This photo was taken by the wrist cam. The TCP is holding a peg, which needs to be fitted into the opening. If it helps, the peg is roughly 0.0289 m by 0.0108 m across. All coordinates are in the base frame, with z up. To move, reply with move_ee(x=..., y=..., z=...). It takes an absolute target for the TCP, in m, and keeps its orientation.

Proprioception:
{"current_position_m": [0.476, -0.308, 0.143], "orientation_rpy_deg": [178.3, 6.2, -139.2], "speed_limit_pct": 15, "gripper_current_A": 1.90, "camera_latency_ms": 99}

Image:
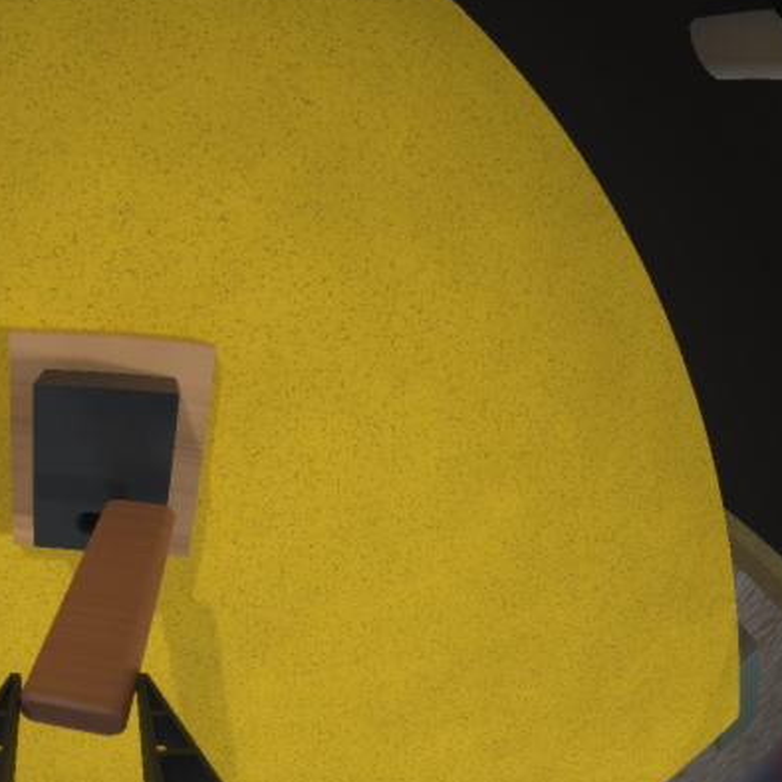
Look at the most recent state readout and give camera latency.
99 ms
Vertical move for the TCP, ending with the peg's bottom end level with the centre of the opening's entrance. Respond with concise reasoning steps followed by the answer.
Now at [0.476, -0.308, 0.143]
Move by [0.000, 0.000, -0.012]
x: 0.476 + 0.000 = 0.476
y: -0.308 + 0.000 = -0.308
z: 0.143 - 0.012 = 0.131
Final answer: move_ee(x=0.476, y=-0.308, z=0.131)
